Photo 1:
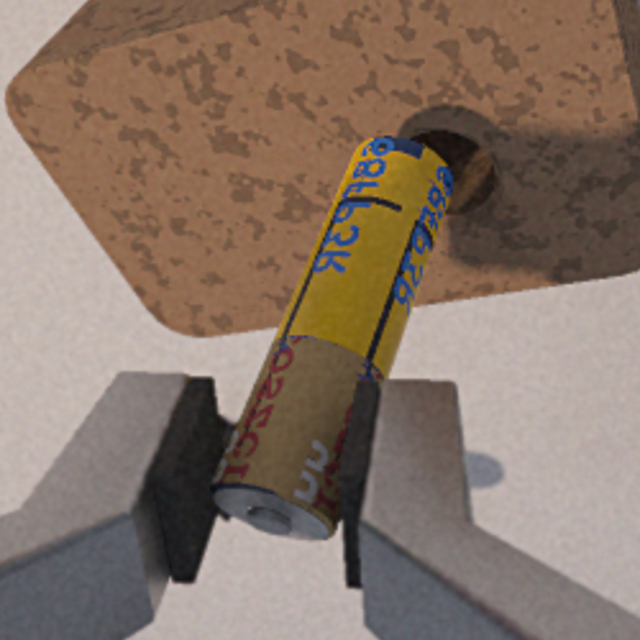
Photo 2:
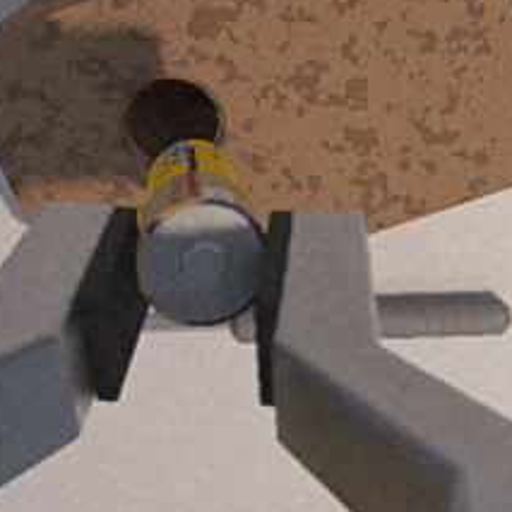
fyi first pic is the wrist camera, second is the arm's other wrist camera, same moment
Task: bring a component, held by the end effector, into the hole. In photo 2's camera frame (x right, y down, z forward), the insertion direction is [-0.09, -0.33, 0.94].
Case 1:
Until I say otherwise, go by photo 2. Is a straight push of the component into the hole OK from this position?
Not yet. Tilt the component's rear end 2.7° left and 14.4° away from the camera, pivoting on its leading end. Shift the component 6.0 mm left and 5.6 mm towards the camera. Then guide it straight in.
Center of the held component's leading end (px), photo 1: [403, 171]
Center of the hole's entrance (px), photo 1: [442, 180]
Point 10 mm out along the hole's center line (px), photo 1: [431, 222]
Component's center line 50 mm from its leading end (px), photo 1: [271, 515]
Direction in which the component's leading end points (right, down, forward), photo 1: [0.25, -0.80, 0.55]
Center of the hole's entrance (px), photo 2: [171, 123]
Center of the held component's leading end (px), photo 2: [193, 182]
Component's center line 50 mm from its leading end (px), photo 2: [204, 263]
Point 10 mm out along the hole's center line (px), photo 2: [164, 144]
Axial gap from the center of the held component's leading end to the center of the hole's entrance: 8.5 mm
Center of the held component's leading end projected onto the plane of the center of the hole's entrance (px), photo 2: [197, 162]
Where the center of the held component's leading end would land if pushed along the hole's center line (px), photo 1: [414, 137]
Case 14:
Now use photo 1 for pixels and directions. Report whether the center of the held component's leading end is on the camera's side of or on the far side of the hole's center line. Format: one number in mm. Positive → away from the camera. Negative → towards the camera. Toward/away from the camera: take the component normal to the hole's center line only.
-6.0
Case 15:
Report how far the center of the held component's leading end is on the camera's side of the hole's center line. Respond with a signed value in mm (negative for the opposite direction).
6.0
